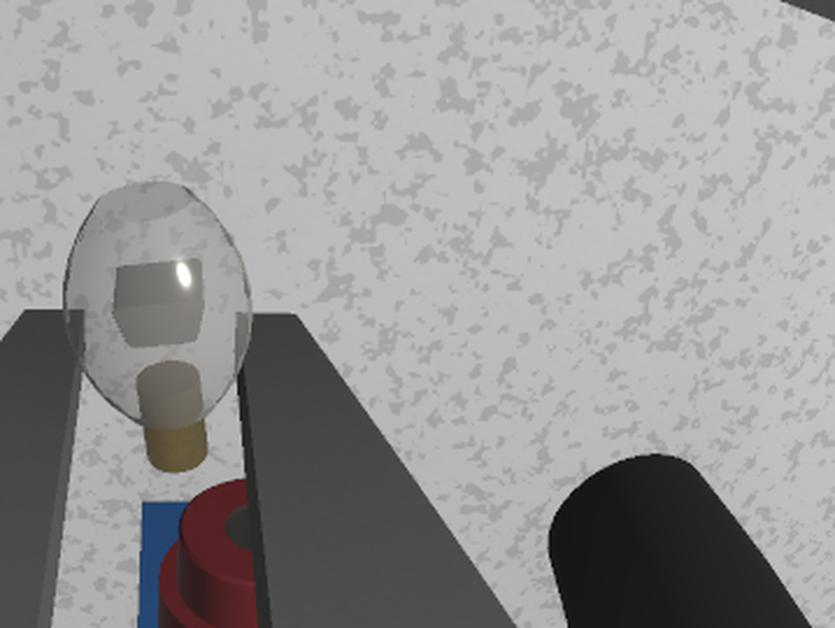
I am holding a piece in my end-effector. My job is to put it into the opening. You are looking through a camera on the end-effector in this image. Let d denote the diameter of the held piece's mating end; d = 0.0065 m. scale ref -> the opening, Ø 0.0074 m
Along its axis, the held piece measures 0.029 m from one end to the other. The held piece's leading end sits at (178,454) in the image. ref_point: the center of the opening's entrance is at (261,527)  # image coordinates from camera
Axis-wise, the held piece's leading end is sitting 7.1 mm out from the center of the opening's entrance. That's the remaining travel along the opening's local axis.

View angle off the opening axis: 49 degrees

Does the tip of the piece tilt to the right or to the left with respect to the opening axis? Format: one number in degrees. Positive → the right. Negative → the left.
8

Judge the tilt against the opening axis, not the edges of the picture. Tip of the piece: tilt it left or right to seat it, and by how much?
Left by 8°
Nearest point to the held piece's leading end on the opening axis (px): (266,475)
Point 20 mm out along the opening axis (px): (276,370)
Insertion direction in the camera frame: [-0.01, 0.88, 0.48]
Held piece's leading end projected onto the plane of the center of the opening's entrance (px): (176,506)
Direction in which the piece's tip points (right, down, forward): [0.13, 0.87, 0.47]

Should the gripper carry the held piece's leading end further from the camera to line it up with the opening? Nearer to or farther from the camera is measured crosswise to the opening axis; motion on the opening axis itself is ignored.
No

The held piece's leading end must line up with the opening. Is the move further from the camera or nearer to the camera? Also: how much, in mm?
Nearer, 3 mm
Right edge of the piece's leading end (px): (208,453)

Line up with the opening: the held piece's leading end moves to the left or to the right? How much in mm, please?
Right, 9 mm
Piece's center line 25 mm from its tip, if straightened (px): (184,239)
